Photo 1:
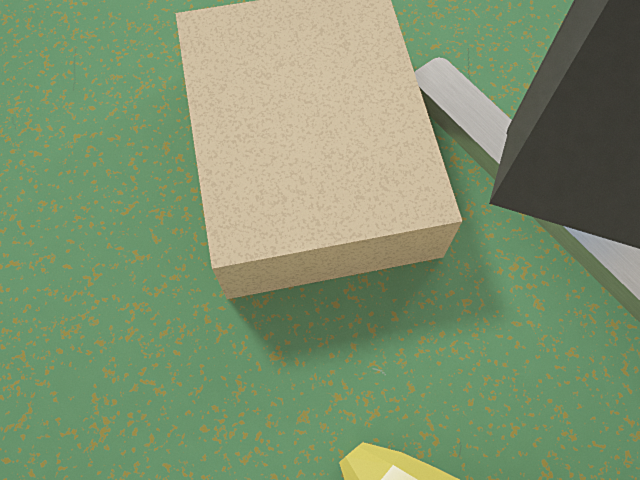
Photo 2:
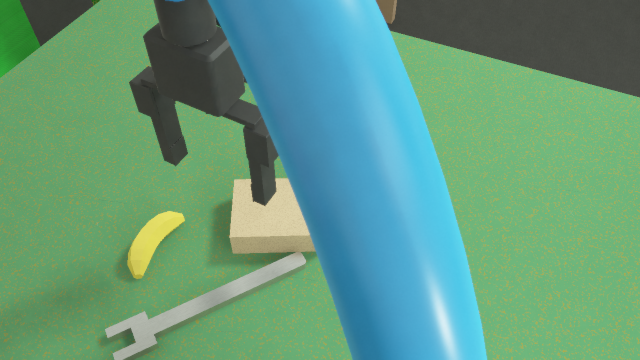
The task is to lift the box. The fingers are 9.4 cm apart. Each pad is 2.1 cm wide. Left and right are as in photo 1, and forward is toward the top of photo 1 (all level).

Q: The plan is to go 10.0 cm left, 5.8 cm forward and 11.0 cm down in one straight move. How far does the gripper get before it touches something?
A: All the way
